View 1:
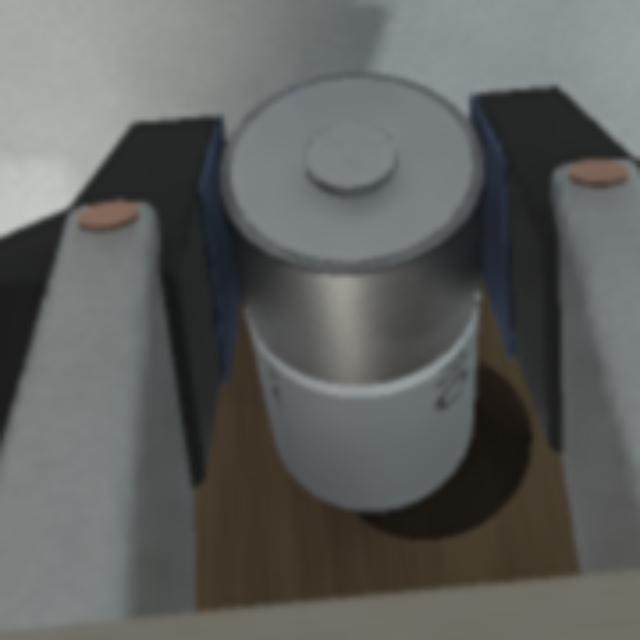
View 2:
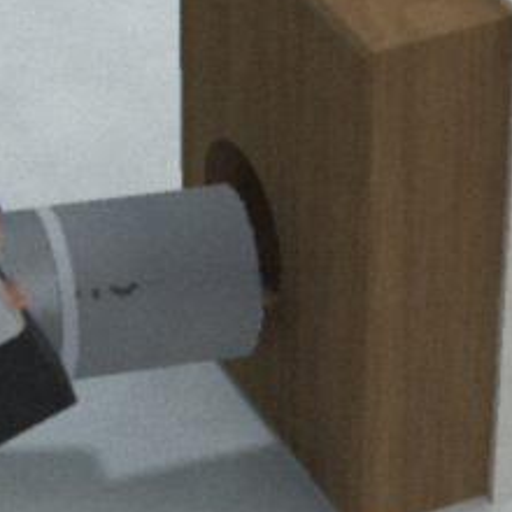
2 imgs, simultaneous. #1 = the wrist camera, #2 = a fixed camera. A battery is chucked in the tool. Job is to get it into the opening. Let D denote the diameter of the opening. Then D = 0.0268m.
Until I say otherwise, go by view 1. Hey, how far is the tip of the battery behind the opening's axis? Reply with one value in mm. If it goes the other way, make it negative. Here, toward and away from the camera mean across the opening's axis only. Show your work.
View 1: tip at (372,414), opening at (429,440)
View 2: tip at (236,269), opening at (241,223)
Let g be the gap along the axis, d the offset away from view 1's camera, and s the offset to the right in view 1
s ≈ -5.9 mm
In view 1 it looks 5.3 mm out along the axis: 0.5 g + 0.86 d + 0.03 s = 5.3
In view 2 it looks 2.6 mm out along the axis: 0.93 g + 0.17 d + 0.31 s = 2.6
Solving: g = 4.0 mm, d = 4.0 mm
=> +4.0
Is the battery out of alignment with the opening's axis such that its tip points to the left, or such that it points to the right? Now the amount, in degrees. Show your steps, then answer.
Tip at (372,414)
50 mm back along its center line: (351,162)
If it were straight, that would be at (272,153)
The difference has a component of 71.0 px to the right
At about 10.23 px/mm, that's 71.0 / 10.23 = 6.9 mm
Its tail end leans asin(6.9 / 50) = 8° that way, so its tip points to the left
=> 8° left
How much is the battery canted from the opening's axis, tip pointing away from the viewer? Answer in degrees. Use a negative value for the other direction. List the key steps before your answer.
If it were straight, the battery would be seen about 32° from end-on
It's seen about 28° from end-on
Its tail end leans 32 - 28 = 4° toward the viewer, so its tip points away from the viewer
=> +4
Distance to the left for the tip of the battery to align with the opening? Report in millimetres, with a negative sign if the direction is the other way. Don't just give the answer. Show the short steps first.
Tip at (372,414), opening at (429,440)
Gap along the axis ≈ 4.0 mm
Pushed straight in, it lands at (378,430)
Its miss has a component of 44.9 px to the left
Scale that way ≈ 7.61 px/mm
Offset = 44.9 / 7.61 = 5.9 mm
=> -5.9
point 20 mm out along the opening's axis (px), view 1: (402,355)
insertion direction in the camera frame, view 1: [0.20, 0.71, 0.68]
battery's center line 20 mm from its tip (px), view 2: (108,286)
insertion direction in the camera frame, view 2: [0.90, -0.24, 0.38]
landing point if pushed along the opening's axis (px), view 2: (260,262)
